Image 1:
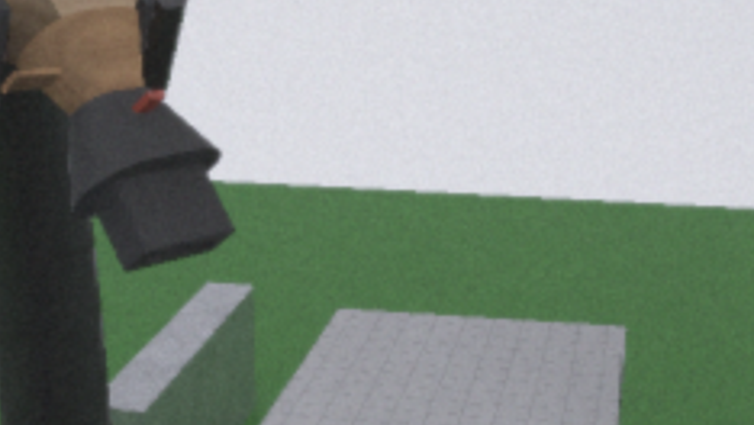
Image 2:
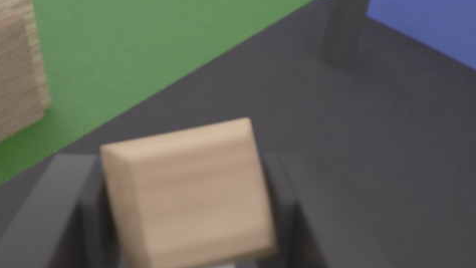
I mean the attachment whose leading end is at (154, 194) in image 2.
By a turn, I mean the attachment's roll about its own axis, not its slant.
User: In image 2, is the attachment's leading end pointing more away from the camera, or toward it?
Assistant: Away
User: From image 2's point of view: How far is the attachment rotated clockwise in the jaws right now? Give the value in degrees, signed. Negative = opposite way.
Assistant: -12
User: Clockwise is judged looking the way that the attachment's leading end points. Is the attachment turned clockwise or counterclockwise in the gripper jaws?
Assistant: Counterclockwise
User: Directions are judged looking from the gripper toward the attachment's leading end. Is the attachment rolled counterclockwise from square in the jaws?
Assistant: Yes
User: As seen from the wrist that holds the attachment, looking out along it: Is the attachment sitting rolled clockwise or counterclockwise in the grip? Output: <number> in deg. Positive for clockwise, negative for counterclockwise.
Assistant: -12
